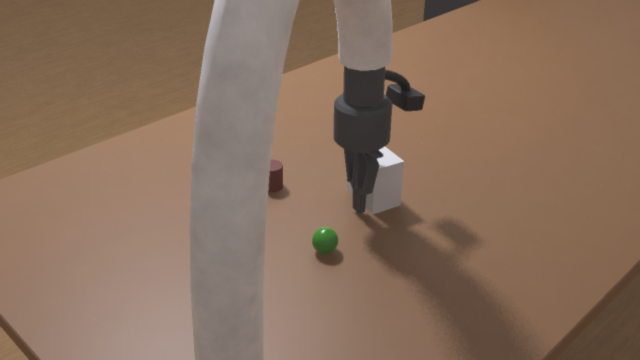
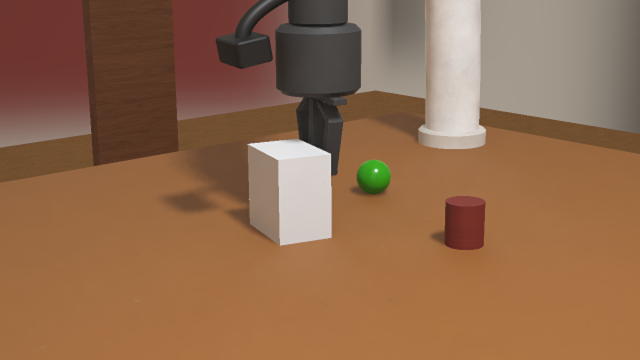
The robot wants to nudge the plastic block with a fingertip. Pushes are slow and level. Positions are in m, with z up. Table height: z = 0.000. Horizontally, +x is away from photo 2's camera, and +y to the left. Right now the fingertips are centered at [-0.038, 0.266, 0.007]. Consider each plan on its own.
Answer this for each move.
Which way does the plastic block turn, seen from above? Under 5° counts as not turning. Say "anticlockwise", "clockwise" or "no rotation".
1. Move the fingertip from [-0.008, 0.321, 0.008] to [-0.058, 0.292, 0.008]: clockwise
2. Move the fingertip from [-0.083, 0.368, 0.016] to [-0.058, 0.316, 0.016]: clockwise
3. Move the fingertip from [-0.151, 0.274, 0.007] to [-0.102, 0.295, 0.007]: clockwise
